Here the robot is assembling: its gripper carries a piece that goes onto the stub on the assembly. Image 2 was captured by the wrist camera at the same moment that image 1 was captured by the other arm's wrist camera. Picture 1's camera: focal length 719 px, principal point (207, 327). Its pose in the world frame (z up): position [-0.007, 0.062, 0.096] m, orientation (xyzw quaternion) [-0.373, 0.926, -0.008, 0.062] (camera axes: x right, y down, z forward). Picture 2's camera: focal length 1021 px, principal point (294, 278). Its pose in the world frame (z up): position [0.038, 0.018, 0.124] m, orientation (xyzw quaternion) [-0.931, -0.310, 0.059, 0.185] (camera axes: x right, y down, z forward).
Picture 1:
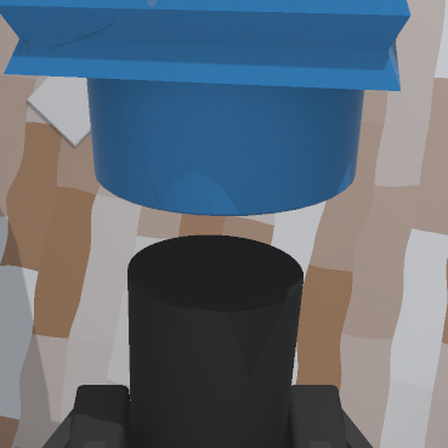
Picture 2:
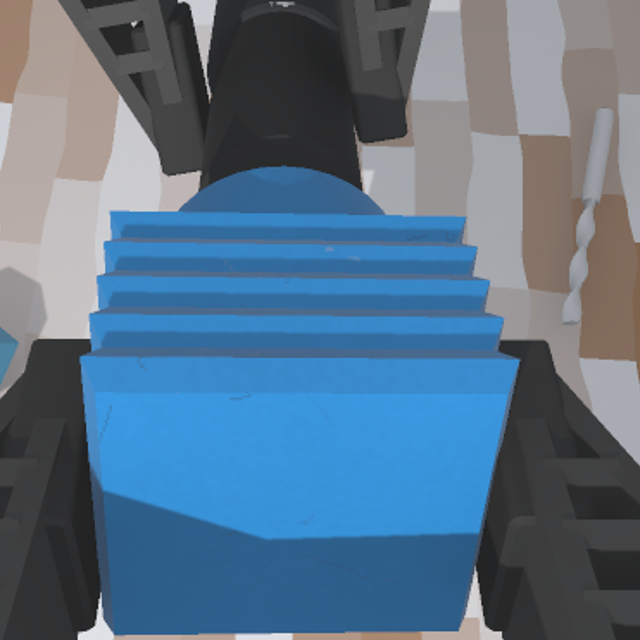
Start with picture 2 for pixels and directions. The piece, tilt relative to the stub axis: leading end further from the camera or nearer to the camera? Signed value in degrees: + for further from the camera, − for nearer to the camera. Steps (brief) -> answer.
If it were straight, the piece would be seen about 34° from end-on
It's seen about 34° from end-on
Its back end leans 34 - 34 = 0°
Final answer: 0
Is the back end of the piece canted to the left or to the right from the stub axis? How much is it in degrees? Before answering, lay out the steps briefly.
Leading end at (279, 276)
30 mm back along its center line: (292, 475)
If it were straight, that would be at (279, 478)
The difference has a component of 13.2 px to the right
At about 12.04 px/mm, that's 13.2 / 12.04 = 1.1 mm
Its back end leans asin(1.1 / 30) = 2° that way, so its leading end points to the left
Final answer: 2° right
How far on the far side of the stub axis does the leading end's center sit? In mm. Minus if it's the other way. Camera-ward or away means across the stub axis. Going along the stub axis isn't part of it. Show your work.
Picture 2: leading end at (279, 276), stub at (280, 210)
Picture 1: leading end at (224, 169), stub at (215, 269)
Let g be the gap along the axis, d the offset away from picture 2's camera, and s the offset to the right in picture 2
s ≈ -0.2 mm
In picture 2 it looks 7.1 mm out along the axis: 0.51 g + 0.86 d = 7.1
In picture 1 it looks 10.5 mm out along the axis: 0.9 g + 0.43 d + 0.06 s = 10.5
Solving: g = 10.8 mm, d = 1.9 mm
Final answer: 1.9
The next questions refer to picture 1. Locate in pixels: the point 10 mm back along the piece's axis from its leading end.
(225, 69)
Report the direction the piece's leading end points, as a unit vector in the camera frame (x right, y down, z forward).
[0.00, 0.86, 0.51]
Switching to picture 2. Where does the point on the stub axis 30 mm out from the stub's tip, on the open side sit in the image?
(281, 378)
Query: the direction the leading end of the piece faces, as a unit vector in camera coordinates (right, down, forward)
[-0.05, -0.55, 0.83]
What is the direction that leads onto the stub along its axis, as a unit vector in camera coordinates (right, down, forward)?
[-0.01, -0.56, 0.83]
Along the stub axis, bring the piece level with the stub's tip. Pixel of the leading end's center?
(279, 224)
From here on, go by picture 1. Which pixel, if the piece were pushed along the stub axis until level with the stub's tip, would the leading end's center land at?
(219, 262)
